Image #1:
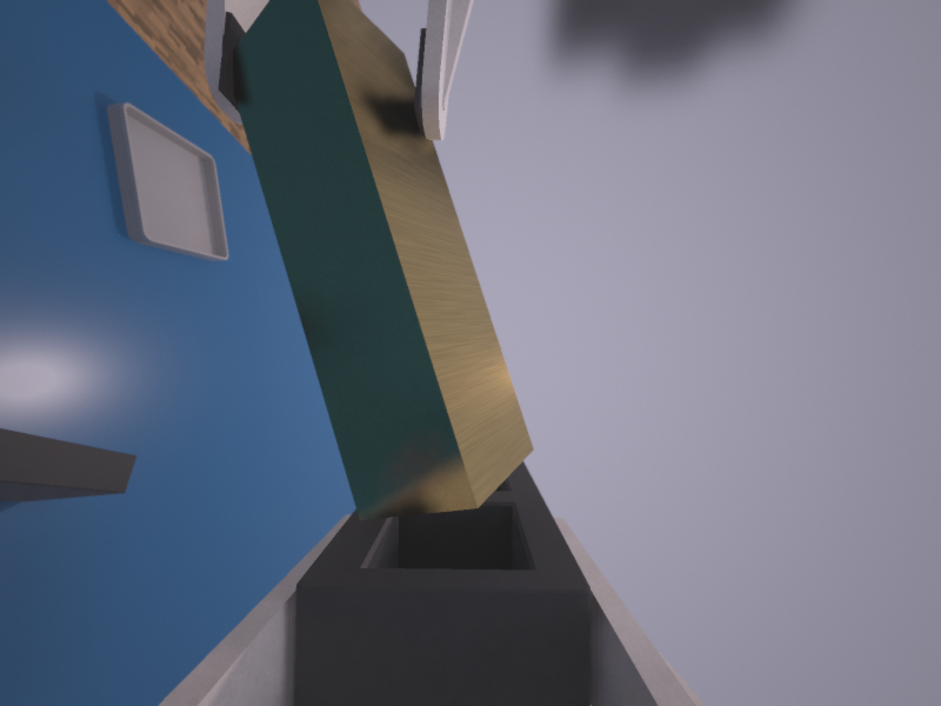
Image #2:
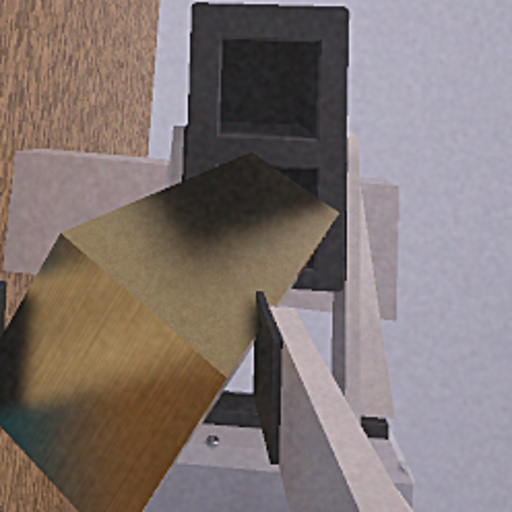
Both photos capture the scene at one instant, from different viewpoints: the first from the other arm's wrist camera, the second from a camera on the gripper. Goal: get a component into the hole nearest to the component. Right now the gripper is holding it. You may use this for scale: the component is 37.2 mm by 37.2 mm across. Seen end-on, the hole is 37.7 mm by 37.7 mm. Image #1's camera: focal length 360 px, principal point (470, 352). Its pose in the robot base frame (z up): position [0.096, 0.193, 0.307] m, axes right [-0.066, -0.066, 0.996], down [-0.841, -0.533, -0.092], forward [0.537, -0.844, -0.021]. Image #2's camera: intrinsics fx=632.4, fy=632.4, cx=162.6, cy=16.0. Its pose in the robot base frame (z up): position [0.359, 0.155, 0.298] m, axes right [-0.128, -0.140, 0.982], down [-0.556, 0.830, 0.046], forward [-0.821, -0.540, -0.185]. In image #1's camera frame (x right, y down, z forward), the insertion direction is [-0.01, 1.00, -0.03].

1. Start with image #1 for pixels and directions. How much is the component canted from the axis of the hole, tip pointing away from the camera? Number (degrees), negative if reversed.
-3
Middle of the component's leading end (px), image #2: (268, 223)
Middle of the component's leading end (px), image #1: (453, 482)
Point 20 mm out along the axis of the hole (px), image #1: (453, 456)
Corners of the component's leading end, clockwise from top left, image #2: (251, 151), (339, 212), (285, 297), (202, 233)
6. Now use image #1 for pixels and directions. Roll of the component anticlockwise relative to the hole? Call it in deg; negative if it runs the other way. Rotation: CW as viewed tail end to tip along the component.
-29
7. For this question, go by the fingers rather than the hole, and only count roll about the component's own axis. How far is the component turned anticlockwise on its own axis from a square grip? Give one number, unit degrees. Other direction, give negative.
-30
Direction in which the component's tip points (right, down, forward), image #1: [0.31, 0.95, -0.06]
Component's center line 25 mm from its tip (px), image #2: (250, 239)
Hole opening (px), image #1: (452, 528)
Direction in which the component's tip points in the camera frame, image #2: [0.39, 0.09, 0.92]
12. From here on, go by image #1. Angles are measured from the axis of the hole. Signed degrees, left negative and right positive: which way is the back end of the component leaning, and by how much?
-18°
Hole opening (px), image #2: (265, 216)
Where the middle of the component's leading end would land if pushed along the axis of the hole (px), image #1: (452, 527)
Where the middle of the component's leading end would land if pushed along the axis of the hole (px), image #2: (265, 214)
